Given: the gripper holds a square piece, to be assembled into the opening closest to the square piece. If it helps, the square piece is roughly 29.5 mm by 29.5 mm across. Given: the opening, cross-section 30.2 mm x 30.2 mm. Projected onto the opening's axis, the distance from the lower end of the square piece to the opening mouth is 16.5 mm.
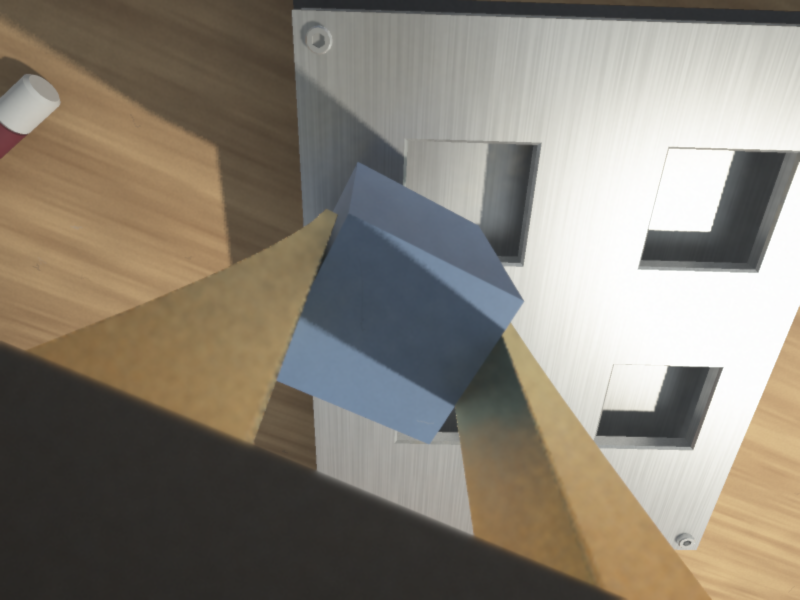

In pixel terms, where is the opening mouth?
(467, 206)
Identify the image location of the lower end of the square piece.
(387, 252)
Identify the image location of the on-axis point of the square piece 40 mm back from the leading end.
(392, 333)
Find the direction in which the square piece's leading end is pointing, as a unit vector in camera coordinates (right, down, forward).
[-0.04, -0.39, 0.92]
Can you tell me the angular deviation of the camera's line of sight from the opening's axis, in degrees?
20°
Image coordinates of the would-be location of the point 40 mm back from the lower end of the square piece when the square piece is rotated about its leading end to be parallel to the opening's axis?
(382, 353)
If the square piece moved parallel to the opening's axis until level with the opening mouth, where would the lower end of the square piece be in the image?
(389, 225)
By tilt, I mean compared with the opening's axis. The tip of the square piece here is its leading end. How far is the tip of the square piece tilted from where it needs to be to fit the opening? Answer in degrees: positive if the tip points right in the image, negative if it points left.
-3°
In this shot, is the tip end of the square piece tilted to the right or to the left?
It's tilted to the left.
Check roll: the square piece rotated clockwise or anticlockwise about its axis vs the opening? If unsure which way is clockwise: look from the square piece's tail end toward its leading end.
Clockwise
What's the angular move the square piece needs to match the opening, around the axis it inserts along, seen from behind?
26 degrees counterclockwise
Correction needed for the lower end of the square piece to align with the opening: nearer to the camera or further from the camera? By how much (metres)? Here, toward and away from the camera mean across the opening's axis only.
Nearer, 0.002 m
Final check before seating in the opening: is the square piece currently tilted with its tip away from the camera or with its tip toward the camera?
It is tilted with its tip 5° away from the camera.
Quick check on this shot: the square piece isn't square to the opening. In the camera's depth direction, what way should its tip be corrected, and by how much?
Toward the camera, 5°
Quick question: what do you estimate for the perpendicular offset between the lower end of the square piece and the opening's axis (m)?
0.020 m
